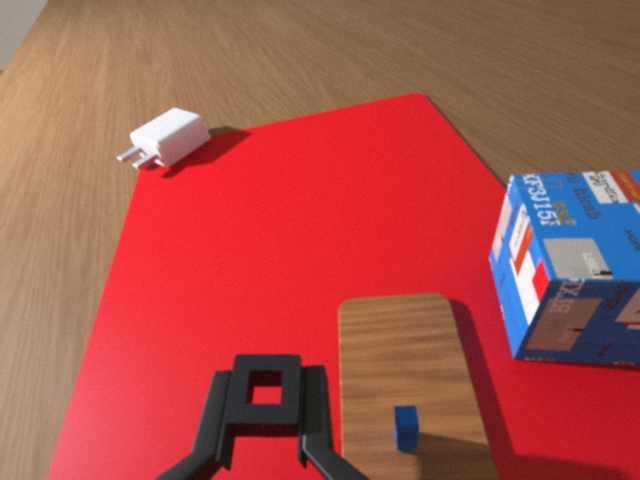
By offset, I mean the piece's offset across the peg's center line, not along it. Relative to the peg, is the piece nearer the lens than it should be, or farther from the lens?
Farther
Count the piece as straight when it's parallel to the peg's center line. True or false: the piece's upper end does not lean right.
false
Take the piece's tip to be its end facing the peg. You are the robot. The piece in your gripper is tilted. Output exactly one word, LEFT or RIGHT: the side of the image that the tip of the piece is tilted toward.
LEFT
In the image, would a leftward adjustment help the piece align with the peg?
No
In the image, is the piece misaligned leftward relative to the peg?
Yes
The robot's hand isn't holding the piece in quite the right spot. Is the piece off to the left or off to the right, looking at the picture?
It's off to the left.
